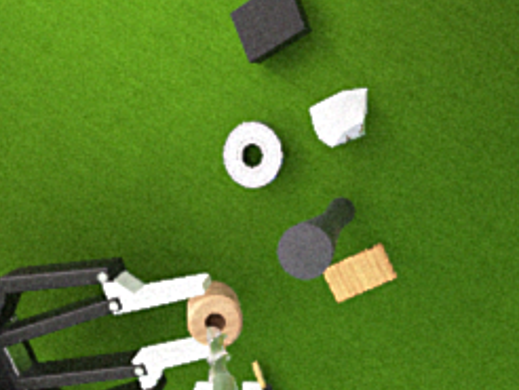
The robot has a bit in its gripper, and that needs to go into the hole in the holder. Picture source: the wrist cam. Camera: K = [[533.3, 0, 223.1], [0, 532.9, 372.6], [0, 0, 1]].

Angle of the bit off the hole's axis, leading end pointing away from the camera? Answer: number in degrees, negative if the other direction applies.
0.0
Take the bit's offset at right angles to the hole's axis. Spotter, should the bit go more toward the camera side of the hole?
Yes
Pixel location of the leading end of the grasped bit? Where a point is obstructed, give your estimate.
(216, 333)
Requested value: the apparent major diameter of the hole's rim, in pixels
21 px
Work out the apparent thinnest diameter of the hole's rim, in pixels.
20 px
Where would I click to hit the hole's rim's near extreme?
(213, 312)
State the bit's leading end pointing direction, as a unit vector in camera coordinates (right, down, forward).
[-0.05, -0.39, 0.92]
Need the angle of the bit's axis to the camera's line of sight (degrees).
19.0°
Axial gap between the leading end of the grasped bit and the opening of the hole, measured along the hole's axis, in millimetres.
Can't tell exactly at this size: roughly 0 to 22 mm. A closer look would help.
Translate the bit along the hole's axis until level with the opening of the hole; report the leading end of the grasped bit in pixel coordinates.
(215, 328)
